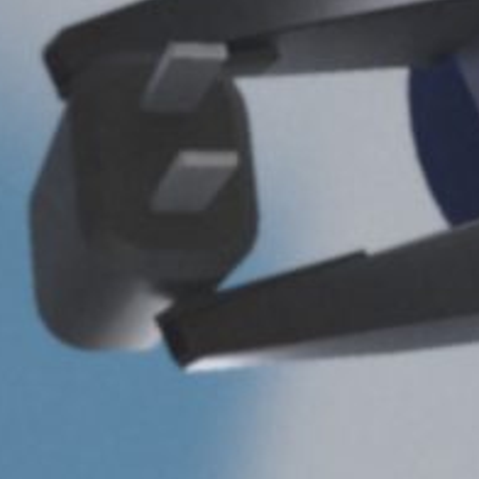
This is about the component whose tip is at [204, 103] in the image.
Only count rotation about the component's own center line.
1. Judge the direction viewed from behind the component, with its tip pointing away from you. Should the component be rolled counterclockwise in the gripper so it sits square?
No
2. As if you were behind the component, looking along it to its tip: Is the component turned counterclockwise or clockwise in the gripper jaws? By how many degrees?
Counterclockwise, 18.1°
